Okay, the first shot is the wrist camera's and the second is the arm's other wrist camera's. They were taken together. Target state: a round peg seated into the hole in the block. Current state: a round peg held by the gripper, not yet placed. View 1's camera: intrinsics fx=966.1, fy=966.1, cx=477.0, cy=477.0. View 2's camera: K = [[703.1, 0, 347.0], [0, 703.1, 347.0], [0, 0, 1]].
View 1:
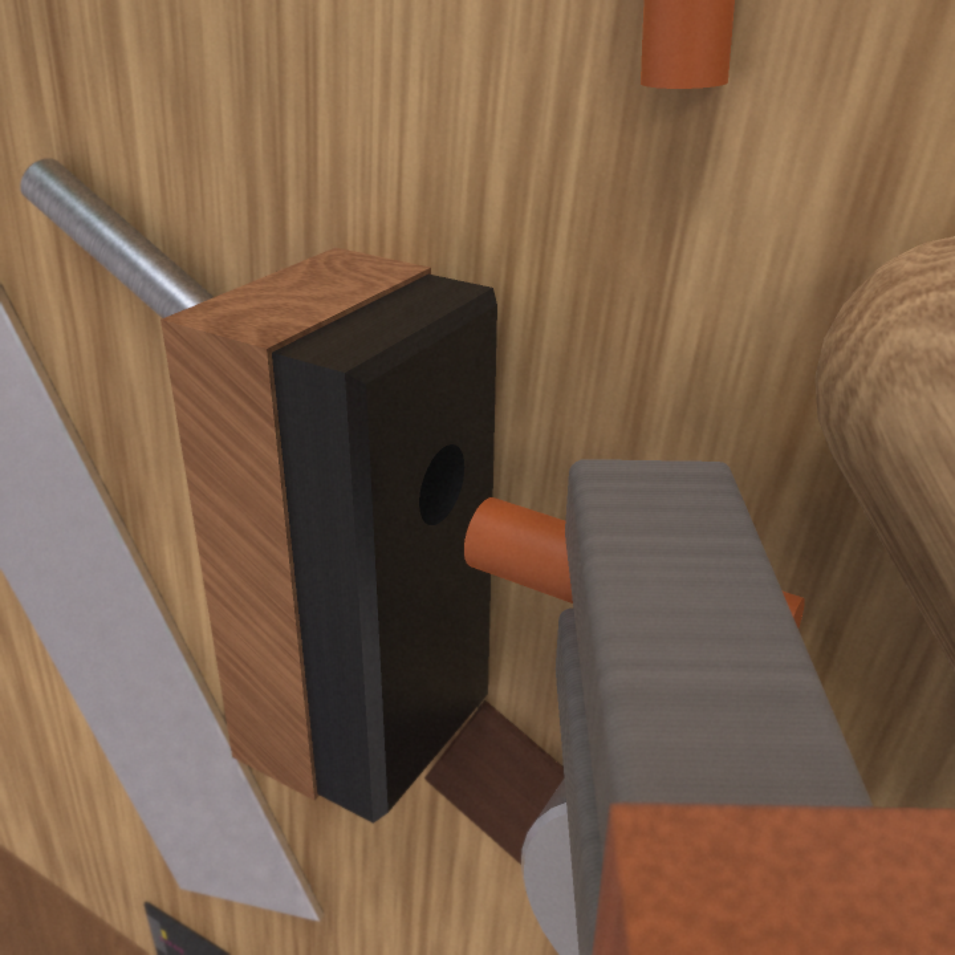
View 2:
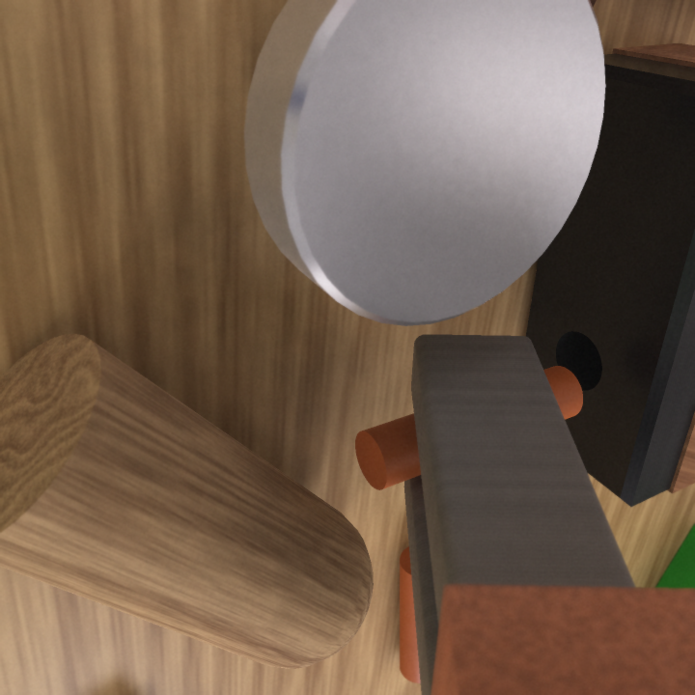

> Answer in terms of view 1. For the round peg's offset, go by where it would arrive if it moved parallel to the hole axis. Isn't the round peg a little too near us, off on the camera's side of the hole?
Yes
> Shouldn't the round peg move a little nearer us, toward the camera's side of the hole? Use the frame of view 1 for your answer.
No
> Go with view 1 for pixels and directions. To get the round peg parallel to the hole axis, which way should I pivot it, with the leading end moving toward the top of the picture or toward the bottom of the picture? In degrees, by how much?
0 degrees
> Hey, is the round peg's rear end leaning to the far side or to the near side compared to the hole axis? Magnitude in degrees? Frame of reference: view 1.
0 degrees
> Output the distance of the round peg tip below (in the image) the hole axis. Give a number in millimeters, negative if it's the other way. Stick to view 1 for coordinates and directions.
4
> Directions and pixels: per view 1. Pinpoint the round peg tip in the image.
(483, 532)
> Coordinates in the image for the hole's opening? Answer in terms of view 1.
(442, 485)
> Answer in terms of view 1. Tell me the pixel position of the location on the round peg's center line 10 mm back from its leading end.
(550, 555)
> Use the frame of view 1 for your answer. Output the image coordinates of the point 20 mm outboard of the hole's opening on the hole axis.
(570, 526)
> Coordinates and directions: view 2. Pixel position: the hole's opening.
(578, 361)
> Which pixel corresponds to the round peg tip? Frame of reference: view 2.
(563, 391)
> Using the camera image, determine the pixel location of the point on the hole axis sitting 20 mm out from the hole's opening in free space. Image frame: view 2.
(497, 388)
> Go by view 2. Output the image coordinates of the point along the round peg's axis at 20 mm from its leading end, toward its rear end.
(474, 423)
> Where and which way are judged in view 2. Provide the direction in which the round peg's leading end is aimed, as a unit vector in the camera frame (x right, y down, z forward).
[0.87, -0.24, 0.43]
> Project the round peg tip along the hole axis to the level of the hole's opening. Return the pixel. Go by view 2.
(605, 376)
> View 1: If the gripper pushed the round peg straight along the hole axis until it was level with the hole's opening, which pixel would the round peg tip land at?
(415, 509)
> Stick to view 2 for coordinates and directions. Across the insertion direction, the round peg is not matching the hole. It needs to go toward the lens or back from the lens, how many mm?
Back from the lens, 5 mm.
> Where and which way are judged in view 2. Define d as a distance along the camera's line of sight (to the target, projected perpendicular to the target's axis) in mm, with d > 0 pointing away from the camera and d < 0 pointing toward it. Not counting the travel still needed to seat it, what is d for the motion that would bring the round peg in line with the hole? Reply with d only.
5
